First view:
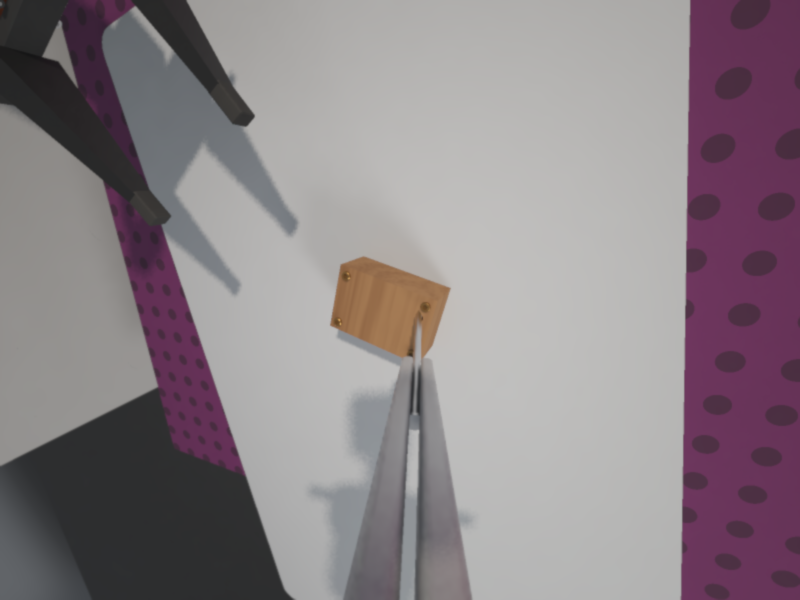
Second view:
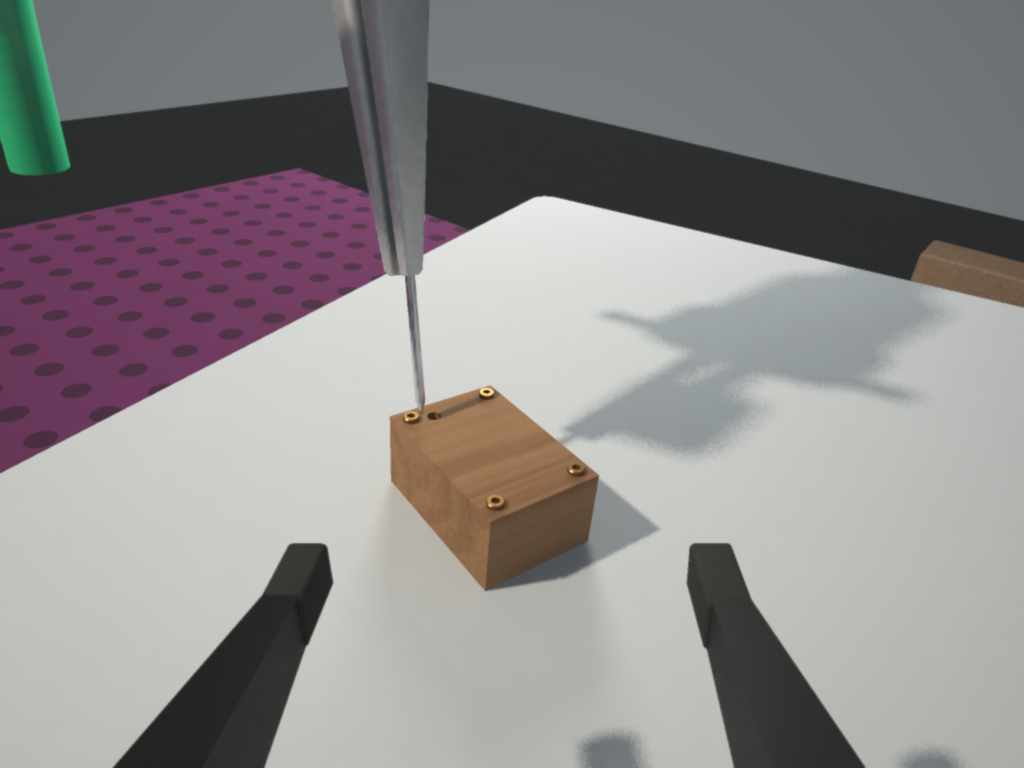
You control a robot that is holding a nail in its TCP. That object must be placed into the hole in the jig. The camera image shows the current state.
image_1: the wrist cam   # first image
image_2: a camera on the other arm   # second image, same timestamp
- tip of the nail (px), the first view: [418, 310]
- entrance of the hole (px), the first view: [418, 317]
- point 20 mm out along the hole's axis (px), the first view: [405, 330]
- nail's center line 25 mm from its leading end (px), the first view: [417, 335]
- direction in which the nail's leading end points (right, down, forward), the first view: [0.07, -0.48, 0.88]
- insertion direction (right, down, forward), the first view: [0.39, -0.28, 0.88]
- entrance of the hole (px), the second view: [434, 416]
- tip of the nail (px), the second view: [421, 415]
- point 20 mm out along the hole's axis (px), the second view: [435, 367]
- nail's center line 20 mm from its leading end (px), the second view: [416, 358]
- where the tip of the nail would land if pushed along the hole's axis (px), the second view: [421, 421]
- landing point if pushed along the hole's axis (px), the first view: [420, 309]
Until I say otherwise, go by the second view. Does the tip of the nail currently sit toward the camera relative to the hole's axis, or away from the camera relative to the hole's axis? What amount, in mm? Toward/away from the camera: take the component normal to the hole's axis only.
3.3 mm toward
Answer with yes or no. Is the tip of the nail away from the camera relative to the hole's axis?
no
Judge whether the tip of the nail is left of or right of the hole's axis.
left
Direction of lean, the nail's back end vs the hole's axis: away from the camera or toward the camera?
away
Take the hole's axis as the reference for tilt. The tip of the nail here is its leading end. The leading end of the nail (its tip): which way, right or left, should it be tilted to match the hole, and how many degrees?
Left, 5°
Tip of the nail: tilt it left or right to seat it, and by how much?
Left by 5°
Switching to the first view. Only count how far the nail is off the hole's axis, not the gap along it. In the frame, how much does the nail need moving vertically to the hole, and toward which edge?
5.4 mm, toward the bottom edge
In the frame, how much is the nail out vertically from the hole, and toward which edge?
5.4 mm, toward the top edge
